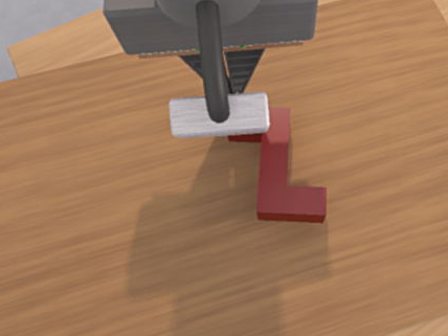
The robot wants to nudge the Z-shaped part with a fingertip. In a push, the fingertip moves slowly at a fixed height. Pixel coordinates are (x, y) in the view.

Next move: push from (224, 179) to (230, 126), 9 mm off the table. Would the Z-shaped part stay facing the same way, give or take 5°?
No
